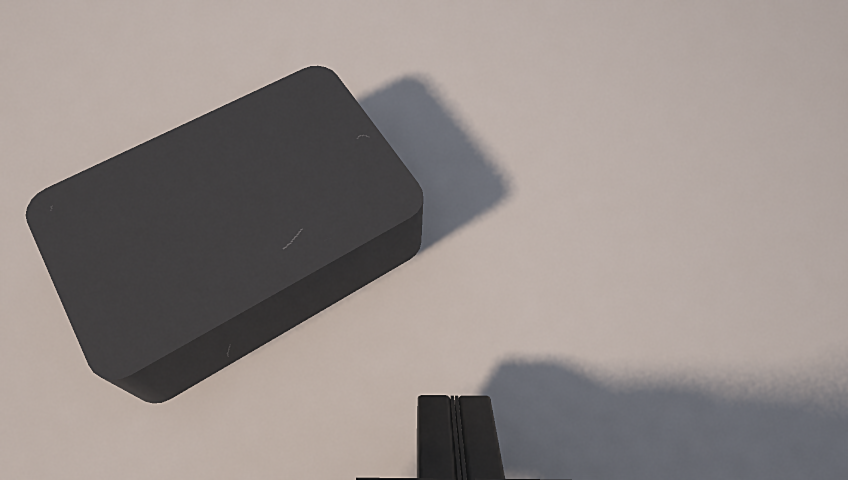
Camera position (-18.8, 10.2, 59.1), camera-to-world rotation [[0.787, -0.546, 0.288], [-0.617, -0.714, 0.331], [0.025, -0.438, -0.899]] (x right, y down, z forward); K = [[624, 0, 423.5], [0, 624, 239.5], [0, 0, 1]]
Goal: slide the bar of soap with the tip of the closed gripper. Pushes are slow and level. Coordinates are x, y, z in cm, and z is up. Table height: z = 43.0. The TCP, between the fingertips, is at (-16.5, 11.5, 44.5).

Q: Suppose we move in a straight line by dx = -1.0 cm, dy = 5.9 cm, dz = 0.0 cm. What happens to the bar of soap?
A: It slides along with almost no turn.
